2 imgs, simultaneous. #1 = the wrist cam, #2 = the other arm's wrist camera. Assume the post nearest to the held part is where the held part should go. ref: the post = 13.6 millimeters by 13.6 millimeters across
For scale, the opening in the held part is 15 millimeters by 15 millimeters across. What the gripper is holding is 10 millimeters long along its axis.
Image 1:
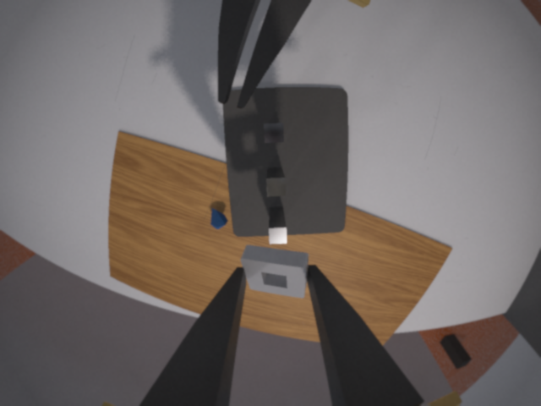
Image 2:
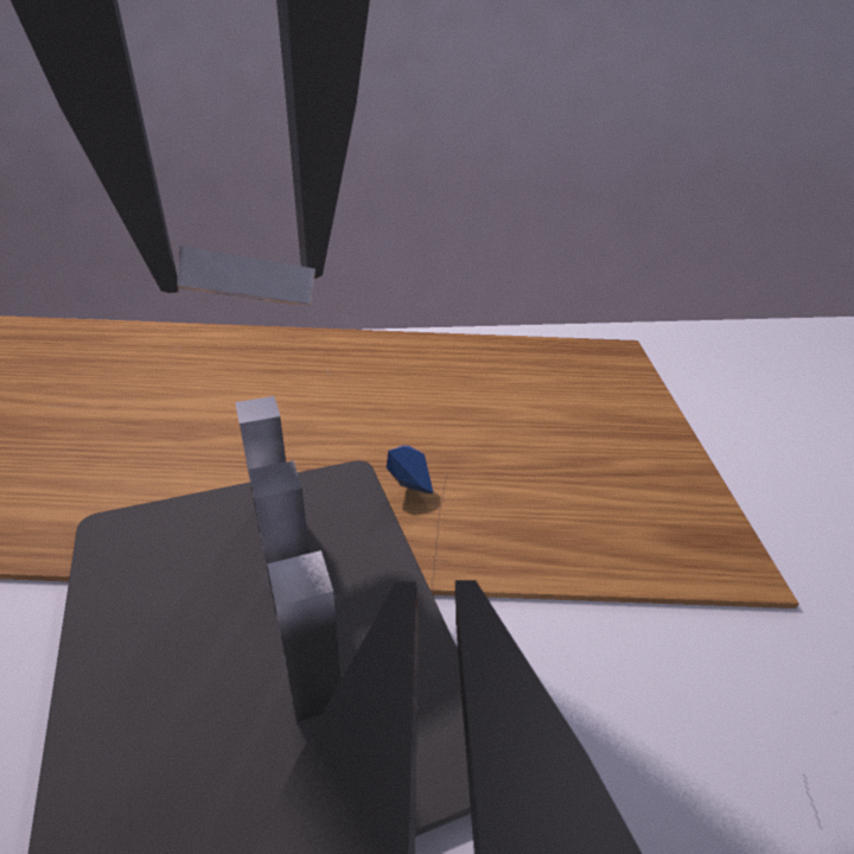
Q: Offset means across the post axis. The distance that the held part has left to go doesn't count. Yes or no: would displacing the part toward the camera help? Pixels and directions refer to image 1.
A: Yes

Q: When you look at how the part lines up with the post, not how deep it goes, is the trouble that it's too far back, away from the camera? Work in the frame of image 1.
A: Yes

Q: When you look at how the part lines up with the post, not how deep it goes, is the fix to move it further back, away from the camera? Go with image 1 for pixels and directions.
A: No

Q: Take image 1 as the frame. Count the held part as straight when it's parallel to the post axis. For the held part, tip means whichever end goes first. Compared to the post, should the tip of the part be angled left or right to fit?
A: Left.

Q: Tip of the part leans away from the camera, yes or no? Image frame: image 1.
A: No

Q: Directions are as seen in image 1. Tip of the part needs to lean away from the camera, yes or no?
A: Yes

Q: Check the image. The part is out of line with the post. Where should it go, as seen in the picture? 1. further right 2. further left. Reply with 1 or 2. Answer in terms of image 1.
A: 1

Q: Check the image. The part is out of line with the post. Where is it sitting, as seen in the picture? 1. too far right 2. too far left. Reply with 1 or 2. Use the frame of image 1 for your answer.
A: 2

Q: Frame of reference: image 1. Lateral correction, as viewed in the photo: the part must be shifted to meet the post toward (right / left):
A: Right
